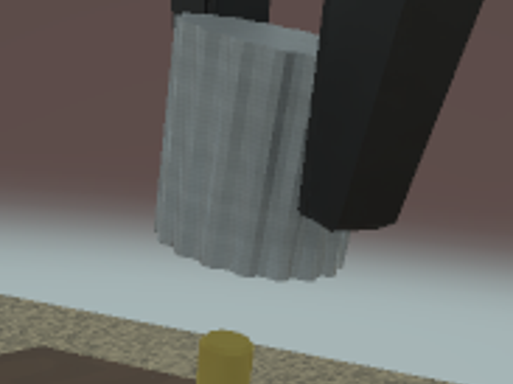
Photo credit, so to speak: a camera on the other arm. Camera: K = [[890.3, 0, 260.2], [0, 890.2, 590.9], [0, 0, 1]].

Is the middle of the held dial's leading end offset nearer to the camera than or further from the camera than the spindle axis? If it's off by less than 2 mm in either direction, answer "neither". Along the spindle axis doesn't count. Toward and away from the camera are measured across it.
neither
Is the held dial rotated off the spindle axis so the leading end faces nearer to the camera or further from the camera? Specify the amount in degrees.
1.0 deg nearer
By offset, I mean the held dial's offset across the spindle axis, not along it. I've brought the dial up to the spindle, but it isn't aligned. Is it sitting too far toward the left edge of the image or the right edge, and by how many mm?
The right edge, 1 mm
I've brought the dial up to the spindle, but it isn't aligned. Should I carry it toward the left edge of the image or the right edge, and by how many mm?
The left edge, 1 mm
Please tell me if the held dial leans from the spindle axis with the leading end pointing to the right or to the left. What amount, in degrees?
3.1 deg left
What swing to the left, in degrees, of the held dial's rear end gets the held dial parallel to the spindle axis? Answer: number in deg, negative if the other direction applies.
3.1
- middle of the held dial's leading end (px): (249, 246)
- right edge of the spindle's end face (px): (250, 342)
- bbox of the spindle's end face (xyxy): [204, 329, 250, 348]
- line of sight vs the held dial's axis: 73.9 deg
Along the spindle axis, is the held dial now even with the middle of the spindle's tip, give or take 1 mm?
no
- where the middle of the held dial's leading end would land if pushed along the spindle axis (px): (239, 338)
